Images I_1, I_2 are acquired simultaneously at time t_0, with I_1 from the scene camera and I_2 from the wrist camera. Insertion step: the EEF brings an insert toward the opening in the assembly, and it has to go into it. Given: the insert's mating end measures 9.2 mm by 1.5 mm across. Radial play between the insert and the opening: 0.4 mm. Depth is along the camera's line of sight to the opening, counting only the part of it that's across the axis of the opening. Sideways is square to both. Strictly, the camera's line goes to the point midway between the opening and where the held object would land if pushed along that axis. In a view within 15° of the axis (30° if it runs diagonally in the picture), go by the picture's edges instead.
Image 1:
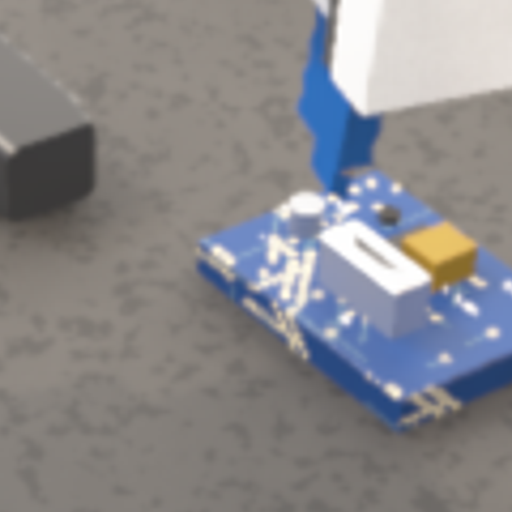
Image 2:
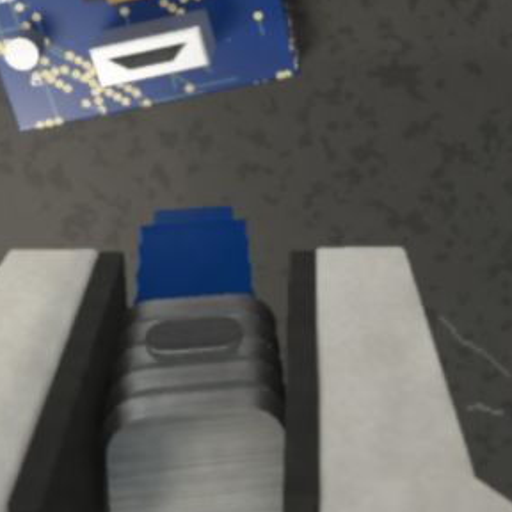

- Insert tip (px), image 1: [325, 180]
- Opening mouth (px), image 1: [376, 253]
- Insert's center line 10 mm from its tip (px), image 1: [339, 113]
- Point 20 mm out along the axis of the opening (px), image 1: [388, 115]
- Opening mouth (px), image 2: [148, 58]
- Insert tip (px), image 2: [193, 213]
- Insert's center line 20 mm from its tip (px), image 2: [195, 311]
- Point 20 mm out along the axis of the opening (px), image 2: [116, 125]
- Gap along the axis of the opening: 18.6 mm
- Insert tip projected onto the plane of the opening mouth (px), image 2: [212, 141]
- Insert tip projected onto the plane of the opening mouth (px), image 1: [315, 309]
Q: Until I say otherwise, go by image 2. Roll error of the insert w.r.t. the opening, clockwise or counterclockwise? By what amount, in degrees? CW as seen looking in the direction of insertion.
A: 13 degrees clockwise
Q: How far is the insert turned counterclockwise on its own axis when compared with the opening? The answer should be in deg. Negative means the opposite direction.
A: -13
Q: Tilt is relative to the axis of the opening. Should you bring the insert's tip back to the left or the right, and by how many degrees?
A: The right, 7°
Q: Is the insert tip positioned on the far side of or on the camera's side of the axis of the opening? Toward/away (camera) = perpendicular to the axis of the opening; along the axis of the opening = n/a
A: Far side
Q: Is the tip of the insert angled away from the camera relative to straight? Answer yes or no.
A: yes
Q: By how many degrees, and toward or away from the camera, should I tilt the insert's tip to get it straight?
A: 5 degrees, toward the camera.
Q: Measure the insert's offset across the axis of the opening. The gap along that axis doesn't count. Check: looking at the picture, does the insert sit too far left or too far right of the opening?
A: Too far right
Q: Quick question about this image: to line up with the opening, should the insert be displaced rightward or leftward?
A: It should be displaced leftward.
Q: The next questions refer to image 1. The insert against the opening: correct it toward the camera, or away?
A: away
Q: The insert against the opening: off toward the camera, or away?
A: toward the camera
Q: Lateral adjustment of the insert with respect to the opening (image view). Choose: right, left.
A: Right
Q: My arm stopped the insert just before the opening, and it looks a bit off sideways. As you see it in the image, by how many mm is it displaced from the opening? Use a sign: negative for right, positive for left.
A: +6.9 mm
